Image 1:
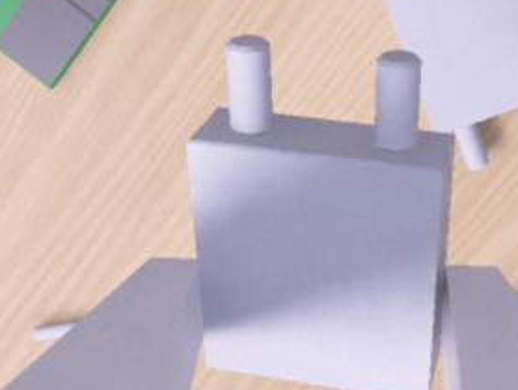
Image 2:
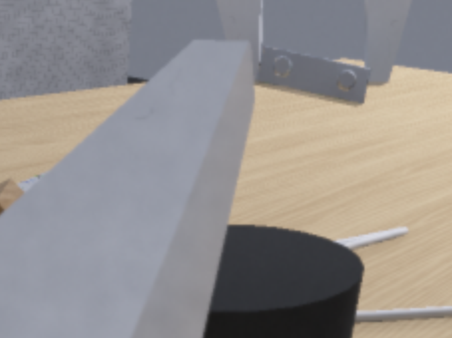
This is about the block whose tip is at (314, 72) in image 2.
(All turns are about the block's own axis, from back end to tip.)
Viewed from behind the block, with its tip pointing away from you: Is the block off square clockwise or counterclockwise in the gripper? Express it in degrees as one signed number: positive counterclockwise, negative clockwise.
11.6

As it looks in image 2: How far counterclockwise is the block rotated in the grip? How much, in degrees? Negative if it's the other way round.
-11.6

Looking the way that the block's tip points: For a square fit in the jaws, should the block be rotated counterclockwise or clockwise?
clockwise
